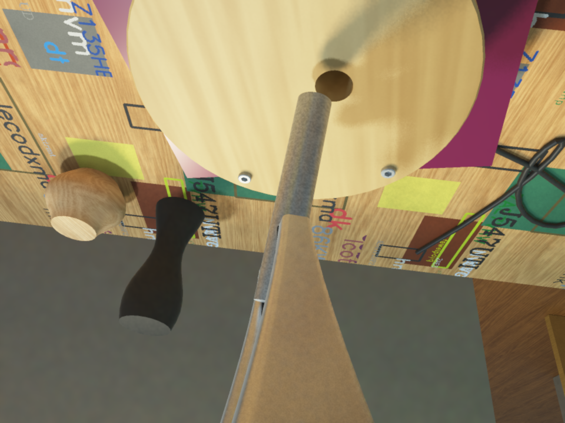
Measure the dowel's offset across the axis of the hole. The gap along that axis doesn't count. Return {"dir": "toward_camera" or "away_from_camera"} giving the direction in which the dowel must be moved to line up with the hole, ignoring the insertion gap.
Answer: {"dir": "away_from_camera"}

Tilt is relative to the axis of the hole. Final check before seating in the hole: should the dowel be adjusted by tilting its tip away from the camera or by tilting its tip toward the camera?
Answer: It should be adjusted by tilting its tip 20° away from the camera.

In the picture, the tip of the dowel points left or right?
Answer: right

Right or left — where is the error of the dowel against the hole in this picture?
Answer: Left

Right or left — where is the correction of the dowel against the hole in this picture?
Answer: Right
